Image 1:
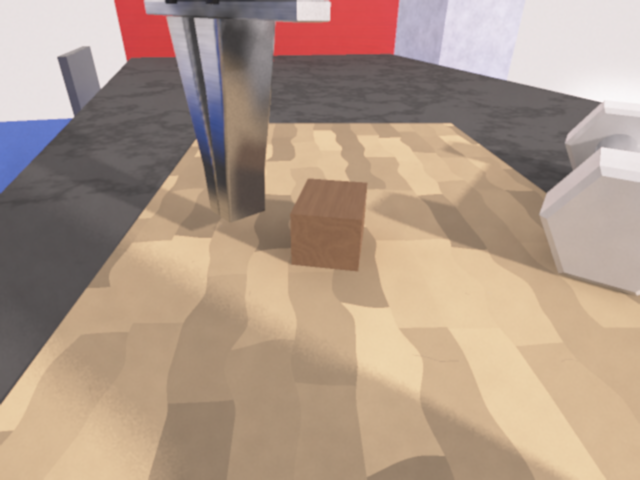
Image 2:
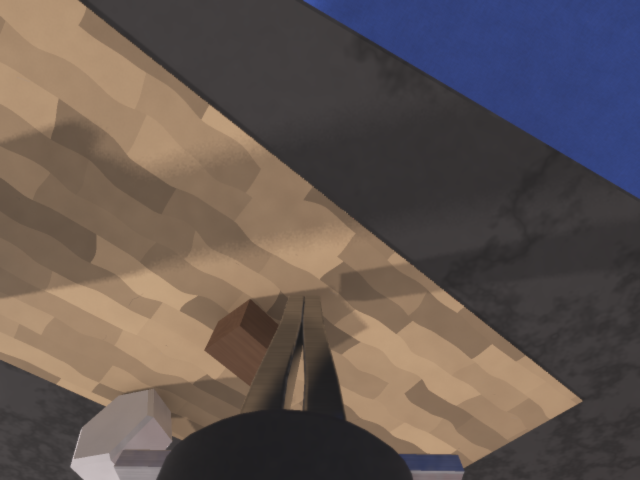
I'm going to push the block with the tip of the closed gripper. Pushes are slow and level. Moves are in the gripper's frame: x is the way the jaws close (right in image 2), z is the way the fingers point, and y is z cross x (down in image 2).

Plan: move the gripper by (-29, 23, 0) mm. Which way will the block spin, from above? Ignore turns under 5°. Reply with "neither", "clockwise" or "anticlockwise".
neither

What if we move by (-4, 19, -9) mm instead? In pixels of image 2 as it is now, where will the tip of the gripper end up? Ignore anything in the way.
(298, 343)

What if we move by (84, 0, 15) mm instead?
(429, 296)

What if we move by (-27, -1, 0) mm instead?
(262, 308)

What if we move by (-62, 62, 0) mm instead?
(219, 378)
